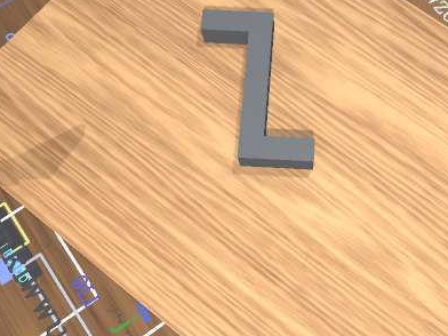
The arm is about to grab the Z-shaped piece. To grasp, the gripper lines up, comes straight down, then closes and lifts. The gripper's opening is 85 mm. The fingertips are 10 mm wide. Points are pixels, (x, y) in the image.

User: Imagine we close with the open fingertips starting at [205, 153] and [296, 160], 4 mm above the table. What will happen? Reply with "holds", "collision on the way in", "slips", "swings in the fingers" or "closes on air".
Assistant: collision on the way in
